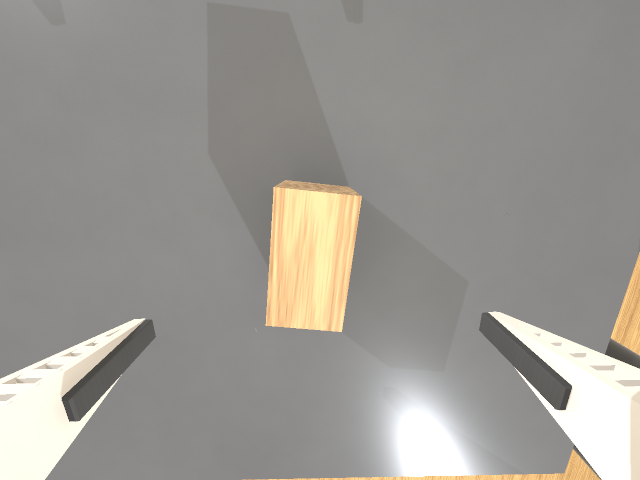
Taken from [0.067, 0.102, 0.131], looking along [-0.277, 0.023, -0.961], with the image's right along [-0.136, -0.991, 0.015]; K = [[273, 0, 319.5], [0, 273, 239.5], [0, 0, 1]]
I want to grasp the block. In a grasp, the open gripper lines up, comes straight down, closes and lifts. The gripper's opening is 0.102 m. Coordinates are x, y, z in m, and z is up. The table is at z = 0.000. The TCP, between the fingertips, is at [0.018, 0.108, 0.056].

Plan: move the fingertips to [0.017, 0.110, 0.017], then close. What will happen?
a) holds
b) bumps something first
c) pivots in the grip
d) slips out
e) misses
a

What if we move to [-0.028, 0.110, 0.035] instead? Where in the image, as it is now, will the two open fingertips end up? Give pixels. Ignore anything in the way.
[210, 392] and [446, 387]

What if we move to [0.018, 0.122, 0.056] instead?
[111, 333] and [435, 326]
